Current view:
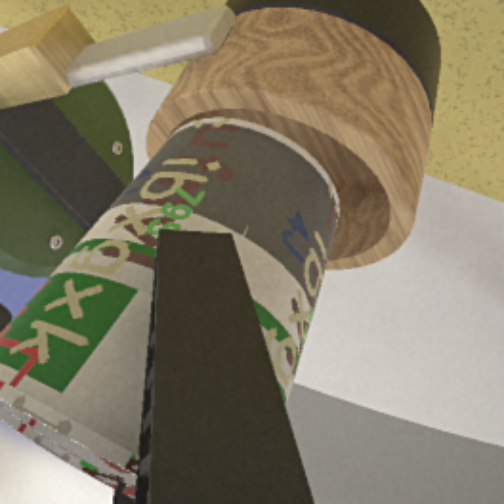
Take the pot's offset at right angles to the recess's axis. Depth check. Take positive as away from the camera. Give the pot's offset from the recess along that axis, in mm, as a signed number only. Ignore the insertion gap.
-5.1
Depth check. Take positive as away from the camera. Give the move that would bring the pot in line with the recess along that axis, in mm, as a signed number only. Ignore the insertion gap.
+5.1
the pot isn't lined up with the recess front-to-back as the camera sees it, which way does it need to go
back, away from the camera
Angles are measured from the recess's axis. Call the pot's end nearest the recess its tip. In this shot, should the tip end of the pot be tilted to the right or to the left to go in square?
It should be tilted to the left.
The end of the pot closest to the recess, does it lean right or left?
It leans right.
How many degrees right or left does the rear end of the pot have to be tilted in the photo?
2° right.
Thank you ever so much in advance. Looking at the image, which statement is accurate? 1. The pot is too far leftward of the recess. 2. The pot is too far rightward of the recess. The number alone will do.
1
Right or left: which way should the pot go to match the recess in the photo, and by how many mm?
Right, 5.0 mm
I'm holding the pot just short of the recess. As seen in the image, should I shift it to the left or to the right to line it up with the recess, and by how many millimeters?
To the right, 5.0 mm
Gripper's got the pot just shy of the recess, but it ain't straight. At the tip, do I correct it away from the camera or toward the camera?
Toward
